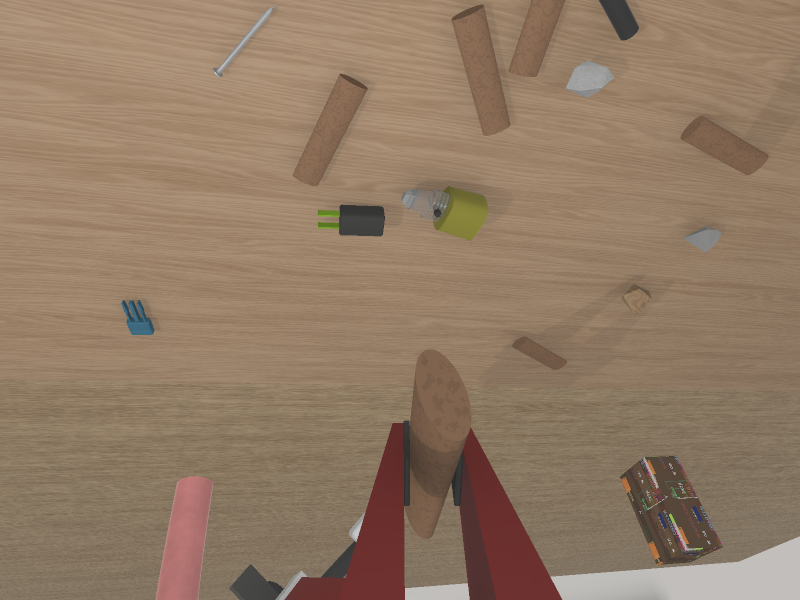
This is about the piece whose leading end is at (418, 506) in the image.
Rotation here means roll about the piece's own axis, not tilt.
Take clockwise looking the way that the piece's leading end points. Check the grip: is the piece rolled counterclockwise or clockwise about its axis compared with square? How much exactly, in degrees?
Counterclockwise, 15°

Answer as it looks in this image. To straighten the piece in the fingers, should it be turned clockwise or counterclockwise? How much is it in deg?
Clockwise, 15°
